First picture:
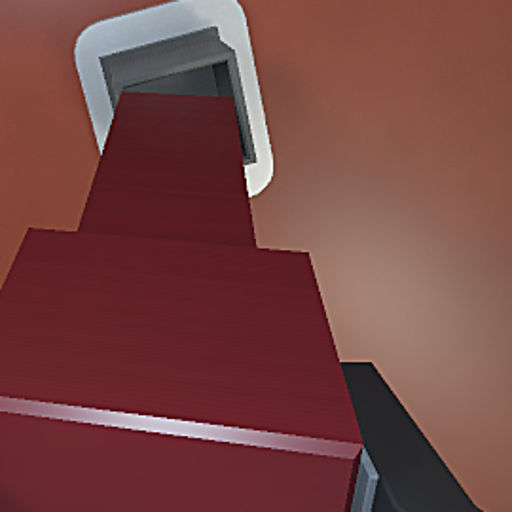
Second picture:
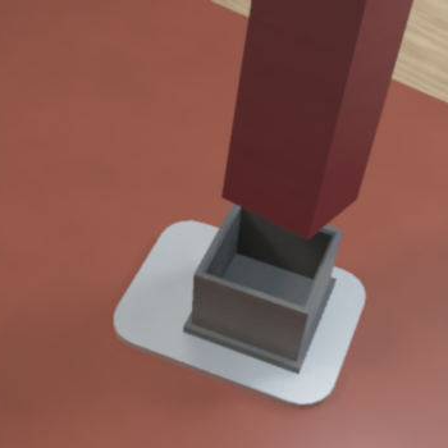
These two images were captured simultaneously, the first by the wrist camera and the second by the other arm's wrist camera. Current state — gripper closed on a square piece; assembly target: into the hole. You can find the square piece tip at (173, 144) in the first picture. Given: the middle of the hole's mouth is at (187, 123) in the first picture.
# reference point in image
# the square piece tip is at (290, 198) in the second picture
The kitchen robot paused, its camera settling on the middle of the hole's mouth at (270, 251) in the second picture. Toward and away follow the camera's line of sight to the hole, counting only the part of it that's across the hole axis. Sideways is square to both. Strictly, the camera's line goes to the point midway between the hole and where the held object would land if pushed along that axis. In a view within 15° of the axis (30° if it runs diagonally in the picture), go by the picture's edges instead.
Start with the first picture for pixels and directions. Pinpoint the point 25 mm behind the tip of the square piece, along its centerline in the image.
(170, 186)

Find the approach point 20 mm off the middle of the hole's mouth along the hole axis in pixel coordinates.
(202, 146)

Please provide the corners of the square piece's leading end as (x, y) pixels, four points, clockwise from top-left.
(121, 91), (233, 97), (225, 196), (119, 188)

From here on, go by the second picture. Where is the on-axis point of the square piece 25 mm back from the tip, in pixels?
(306, 124)

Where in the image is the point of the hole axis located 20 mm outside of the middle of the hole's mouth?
(278, 207)

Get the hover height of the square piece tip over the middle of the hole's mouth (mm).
17.7

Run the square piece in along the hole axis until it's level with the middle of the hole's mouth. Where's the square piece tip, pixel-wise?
(283, 237)

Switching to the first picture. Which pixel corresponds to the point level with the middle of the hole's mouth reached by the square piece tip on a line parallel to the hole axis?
(162, 125)

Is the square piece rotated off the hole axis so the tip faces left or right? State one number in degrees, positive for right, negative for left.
+12.9

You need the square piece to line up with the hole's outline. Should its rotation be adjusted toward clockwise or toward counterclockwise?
It should be adjusted toward counterclockwise.

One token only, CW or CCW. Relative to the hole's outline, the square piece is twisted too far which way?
CW

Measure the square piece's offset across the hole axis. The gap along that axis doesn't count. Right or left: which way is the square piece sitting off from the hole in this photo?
left
